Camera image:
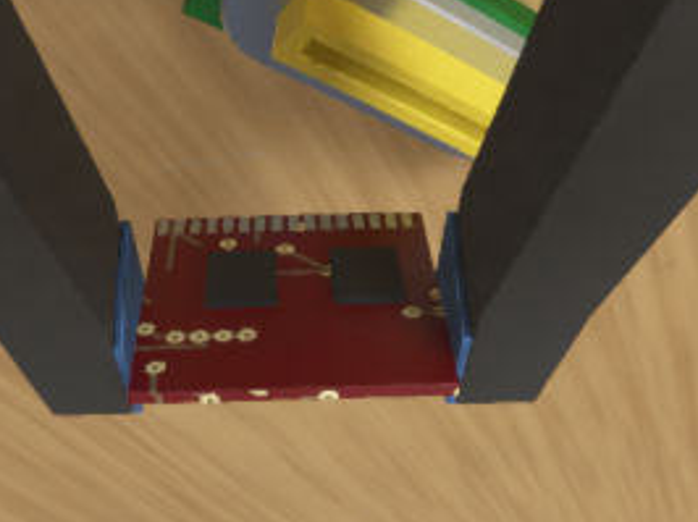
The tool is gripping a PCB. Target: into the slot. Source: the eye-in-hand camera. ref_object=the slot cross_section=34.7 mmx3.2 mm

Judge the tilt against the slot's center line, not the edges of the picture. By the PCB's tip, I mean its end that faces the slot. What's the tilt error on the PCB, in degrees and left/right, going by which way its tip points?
6° left
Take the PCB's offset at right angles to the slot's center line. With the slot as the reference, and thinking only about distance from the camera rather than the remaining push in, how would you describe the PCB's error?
Further from the camera than the target
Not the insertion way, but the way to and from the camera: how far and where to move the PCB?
3 mm closer to the camera
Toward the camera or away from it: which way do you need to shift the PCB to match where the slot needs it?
Toward
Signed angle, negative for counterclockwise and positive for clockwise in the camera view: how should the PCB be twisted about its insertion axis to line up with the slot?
34°
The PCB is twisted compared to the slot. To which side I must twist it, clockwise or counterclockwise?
Clockwise
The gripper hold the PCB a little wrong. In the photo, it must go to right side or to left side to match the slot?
Right side
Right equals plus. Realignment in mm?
15 mm
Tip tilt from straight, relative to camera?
26° away from the camera.
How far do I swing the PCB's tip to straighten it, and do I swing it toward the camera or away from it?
26°, toward the camera
